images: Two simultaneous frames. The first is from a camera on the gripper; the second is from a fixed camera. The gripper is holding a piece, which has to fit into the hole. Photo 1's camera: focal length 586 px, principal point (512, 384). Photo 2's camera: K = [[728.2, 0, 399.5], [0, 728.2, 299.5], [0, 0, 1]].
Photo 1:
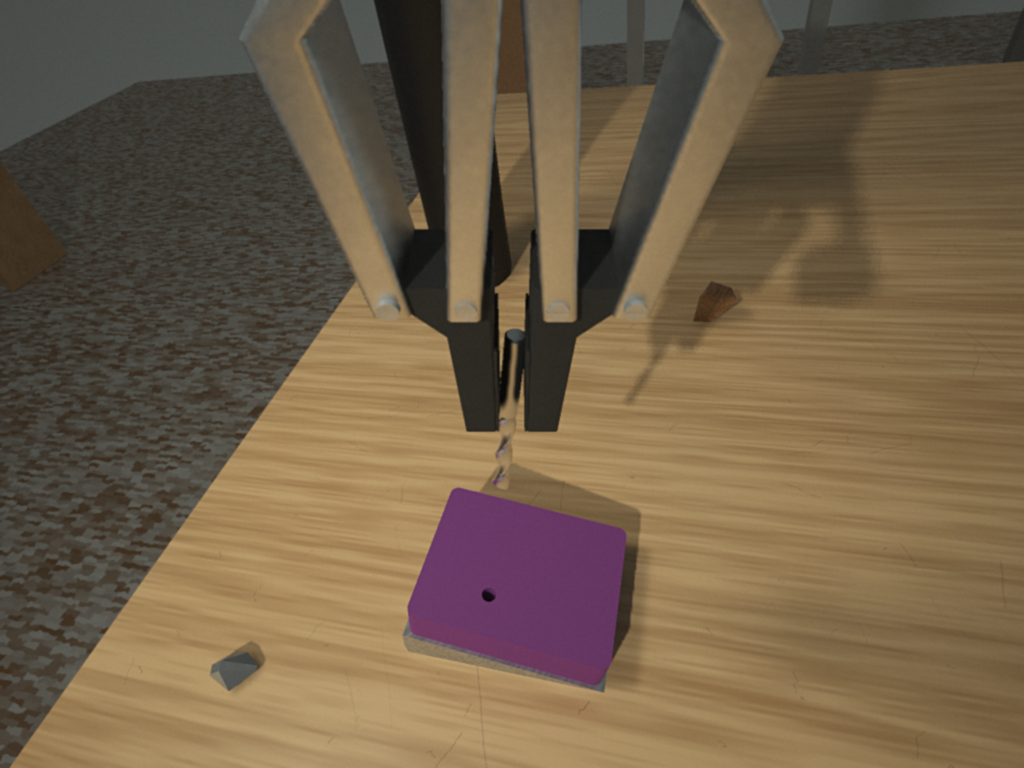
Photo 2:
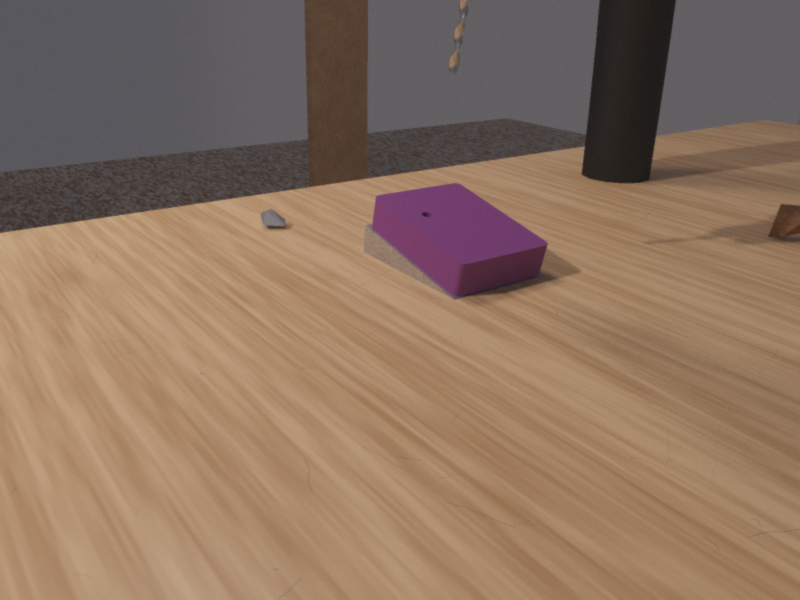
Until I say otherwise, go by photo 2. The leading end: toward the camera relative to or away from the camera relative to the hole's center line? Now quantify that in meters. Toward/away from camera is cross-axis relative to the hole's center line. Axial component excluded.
0.0000 m
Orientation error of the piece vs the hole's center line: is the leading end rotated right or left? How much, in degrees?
0 deg
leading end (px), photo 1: (500, 484)
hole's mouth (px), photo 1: (488, 594)
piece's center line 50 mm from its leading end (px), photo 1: (511, 372)
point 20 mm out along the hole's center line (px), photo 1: (491, 572)
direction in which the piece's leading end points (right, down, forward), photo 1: [-0.07, 0.69, 0.72]
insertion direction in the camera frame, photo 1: [-0.07, 0.69, 0.72]
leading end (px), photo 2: (452, 72)
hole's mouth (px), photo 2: (427, 214)
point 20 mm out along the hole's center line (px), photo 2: (432, 182)
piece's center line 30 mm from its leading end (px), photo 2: (463, 10)
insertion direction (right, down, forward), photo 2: [-0.14, 0.83, 0.54]
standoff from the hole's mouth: 0.0801 m
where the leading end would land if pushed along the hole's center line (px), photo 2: (427, 214)
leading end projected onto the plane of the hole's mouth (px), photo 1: (489, 594)
